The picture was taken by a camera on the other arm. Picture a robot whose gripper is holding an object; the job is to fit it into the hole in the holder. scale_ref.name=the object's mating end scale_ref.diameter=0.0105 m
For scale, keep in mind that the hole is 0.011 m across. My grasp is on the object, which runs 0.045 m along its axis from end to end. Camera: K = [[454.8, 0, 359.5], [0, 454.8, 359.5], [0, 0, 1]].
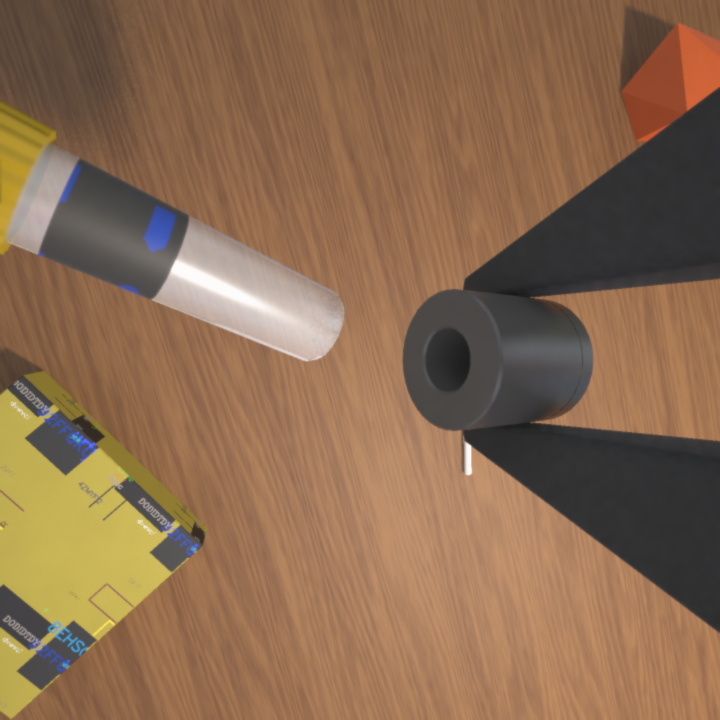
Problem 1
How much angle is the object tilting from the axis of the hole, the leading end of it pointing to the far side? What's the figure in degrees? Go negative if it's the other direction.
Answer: 3

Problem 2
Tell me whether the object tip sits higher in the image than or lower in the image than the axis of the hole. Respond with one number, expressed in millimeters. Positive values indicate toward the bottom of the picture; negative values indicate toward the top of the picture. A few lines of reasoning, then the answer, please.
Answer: Leading end at [323, 328], hole at [444, 360]
Gap along the axis ≈ 24.0 mm
Pushed straight in, it lands at [448, 333]
Its miss has a component of 26.4 px toward the top of the picture
Scale that way ≈ 5.85 px/mm
Offset = 26.4 / 5.85 = 4.5 mm
So: -4.5

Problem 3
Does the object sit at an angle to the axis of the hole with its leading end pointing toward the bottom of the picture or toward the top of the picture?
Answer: down
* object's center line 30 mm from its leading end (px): [92, 222]
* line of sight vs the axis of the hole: 47°
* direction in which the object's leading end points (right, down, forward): [0.76, 0.33, 0.56]
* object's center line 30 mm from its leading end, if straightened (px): [72, 317]
